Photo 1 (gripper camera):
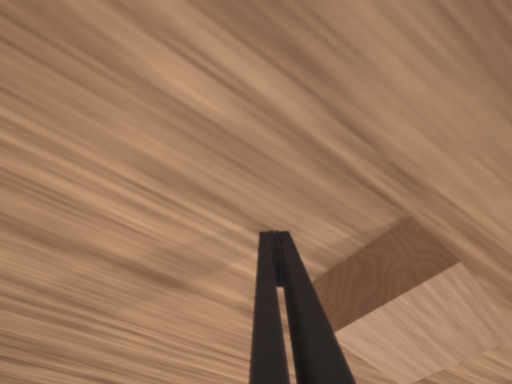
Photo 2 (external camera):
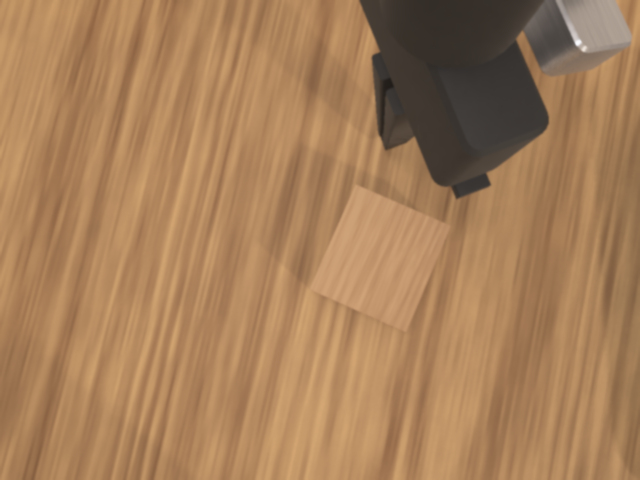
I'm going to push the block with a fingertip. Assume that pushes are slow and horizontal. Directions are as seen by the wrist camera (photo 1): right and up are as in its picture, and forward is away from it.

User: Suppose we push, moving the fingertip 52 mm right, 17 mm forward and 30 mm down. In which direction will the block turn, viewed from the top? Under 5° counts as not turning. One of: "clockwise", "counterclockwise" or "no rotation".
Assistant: counterclockwise

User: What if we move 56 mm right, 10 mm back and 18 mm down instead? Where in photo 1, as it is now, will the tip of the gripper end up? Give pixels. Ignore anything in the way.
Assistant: (412, 290)
